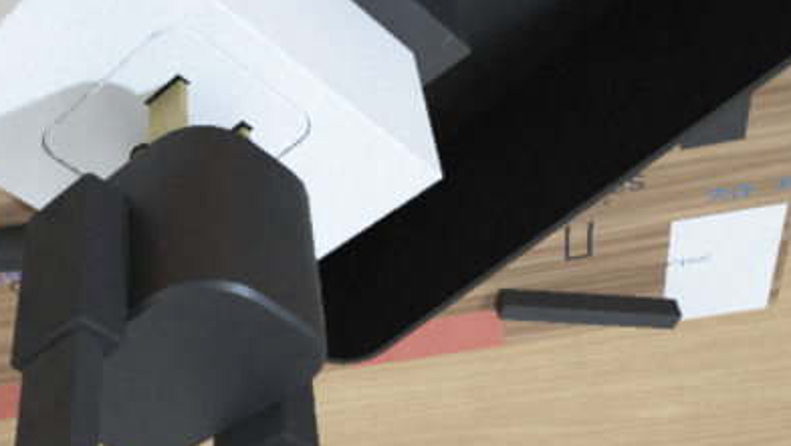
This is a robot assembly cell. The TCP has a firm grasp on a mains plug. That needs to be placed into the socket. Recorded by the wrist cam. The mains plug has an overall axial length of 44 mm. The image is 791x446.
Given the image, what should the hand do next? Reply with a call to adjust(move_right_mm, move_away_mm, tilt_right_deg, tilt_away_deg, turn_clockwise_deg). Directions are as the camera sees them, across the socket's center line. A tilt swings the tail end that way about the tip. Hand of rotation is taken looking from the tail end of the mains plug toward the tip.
adjust(-0.1, 0.0, 0, 0, -1)

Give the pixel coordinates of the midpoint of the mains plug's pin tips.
[175, 136]

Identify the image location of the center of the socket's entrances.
[175, 135]

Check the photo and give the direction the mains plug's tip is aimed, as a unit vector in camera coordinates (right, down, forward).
[0.00, -0.73, 0.68]

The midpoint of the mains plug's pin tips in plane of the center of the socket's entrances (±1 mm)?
yes

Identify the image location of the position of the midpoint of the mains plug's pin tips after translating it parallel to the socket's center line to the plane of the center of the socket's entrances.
[175, 135]
